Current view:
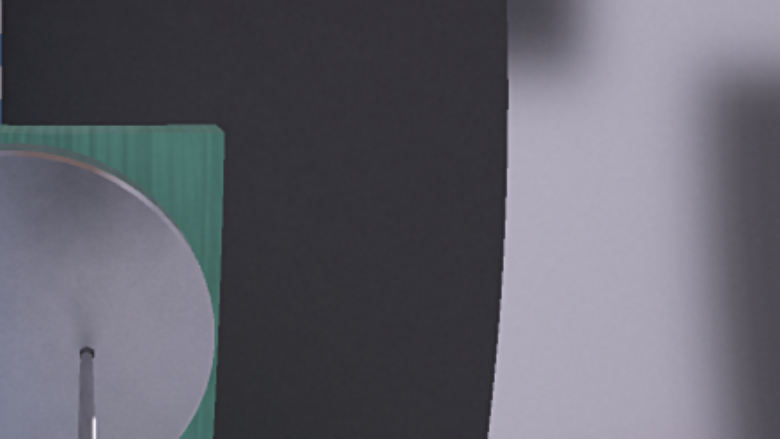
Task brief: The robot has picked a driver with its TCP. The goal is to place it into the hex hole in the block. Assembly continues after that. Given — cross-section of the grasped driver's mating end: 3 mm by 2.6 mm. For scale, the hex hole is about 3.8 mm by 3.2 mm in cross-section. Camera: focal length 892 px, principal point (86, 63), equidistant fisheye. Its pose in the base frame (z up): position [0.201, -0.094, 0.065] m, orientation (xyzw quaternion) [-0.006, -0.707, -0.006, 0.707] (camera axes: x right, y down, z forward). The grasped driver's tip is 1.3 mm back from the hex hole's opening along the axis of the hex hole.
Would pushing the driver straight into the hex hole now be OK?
Yes. It's lined up and straight, so slide it straight in.

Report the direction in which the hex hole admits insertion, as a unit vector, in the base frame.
[-1.00, -0.05, 0.00]

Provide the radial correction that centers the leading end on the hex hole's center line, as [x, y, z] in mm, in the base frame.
[0.0, -0.3, 0.1]
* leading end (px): (86, 357)
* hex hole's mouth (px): (86, 353)
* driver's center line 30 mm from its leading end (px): (86, 419)
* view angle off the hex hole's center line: 23°
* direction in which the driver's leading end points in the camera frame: [0.00, -0.07, 1.00]
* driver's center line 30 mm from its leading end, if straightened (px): (86, 419)
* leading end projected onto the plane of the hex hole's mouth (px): (86, 355)
